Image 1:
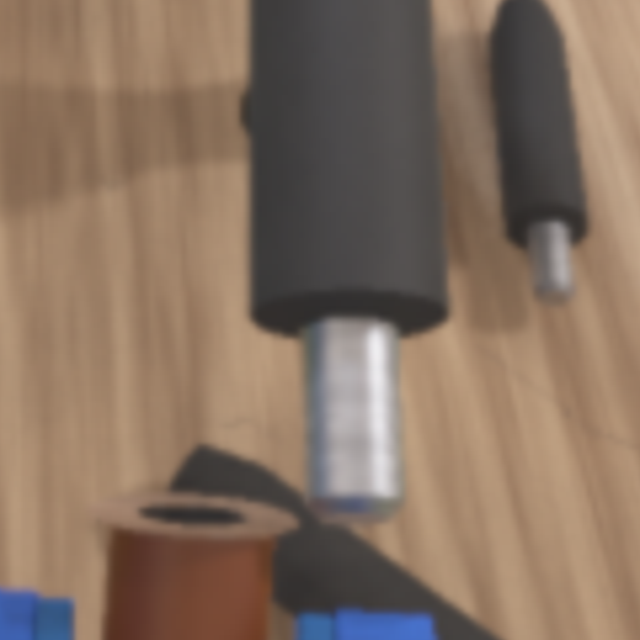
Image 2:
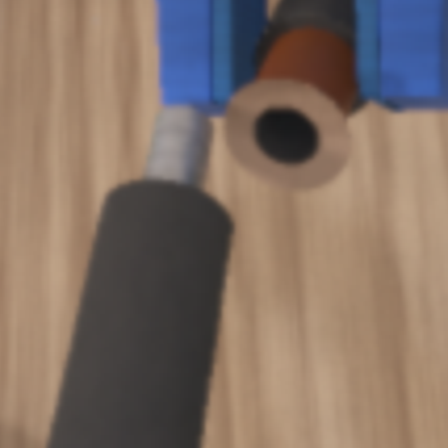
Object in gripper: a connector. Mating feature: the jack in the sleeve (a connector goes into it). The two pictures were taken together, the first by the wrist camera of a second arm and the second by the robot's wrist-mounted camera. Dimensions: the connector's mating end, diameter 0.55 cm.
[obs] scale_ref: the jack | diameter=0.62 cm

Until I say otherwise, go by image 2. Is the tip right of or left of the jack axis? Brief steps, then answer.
Tip at (185, 118), jack at (286, 135)
Gap along the axis ≈ 0.8 mm
Pushed straight in, it lands at (188, 113)
Its miss has a component of 97.5 px left
Scale that way ≈ 11.21 px/mm
Offset = 97.5 / 11.21 = 8.7 mm
So: left
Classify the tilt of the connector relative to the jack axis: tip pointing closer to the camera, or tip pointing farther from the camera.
closer
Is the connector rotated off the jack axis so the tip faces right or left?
left
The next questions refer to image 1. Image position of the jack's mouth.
(192, 515)
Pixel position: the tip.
(355, 519)
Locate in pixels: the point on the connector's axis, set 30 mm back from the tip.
(340, 15)
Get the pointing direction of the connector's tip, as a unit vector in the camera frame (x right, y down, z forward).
[0.00, 0.87, -0.50]
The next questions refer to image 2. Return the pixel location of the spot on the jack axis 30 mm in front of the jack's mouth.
(191, 359)
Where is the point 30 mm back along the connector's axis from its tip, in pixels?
(127, 428)
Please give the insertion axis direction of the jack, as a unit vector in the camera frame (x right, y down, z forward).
[0.35, -0.40, 0.85]
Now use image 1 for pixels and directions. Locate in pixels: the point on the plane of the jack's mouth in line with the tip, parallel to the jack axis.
(354, 535)
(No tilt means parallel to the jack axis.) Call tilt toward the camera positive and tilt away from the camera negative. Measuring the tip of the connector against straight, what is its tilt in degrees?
+20°
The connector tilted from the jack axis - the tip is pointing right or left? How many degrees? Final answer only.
right, 4 deg
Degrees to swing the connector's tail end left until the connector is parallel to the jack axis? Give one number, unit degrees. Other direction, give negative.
-4
